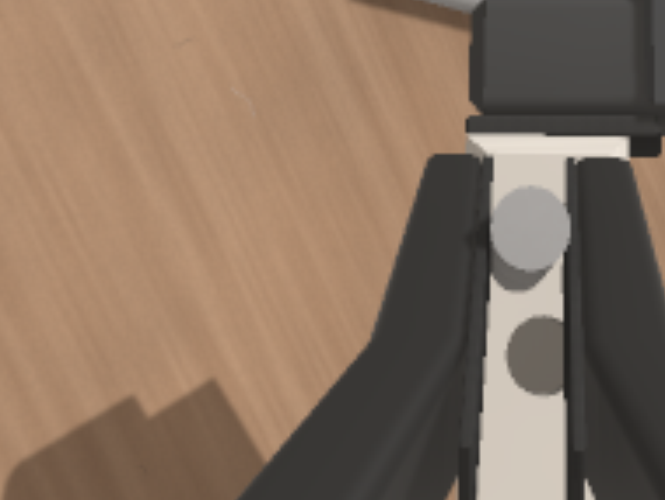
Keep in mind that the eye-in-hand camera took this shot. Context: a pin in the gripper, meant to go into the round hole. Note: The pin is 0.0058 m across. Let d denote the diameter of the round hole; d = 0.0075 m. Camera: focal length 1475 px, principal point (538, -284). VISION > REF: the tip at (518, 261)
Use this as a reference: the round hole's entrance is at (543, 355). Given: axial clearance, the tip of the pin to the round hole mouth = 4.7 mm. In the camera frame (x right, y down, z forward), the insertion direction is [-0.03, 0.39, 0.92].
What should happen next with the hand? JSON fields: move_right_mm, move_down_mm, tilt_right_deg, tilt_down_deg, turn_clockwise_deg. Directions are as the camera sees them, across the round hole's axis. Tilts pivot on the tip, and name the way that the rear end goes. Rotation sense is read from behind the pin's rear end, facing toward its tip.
{"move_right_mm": 2.7, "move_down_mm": 8.7, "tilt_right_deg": 0, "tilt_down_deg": 0, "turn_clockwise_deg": 0}

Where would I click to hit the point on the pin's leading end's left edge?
(489, 261)

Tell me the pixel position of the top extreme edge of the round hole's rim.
(543, 315)

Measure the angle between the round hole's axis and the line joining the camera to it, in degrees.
1.7 degrees

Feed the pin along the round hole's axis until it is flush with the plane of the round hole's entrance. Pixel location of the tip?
(517, 264)

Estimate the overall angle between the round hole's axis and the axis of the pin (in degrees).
0.4 degrees
